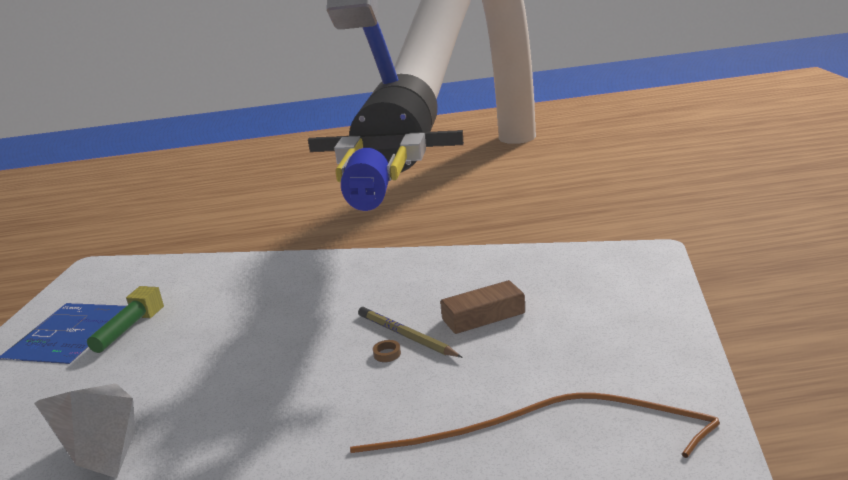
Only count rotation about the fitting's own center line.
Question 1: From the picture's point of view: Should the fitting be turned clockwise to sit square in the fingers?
no

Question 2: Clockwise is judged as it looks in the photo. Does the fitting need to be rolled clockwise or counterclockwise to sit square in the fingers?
counterclockwise

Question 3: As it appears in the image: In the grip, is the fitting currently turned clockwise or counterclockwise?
clockwise

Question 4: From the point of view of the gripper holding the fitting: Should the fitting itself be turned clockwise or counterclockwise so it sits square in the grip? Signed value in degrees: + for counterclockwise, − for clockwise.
-4
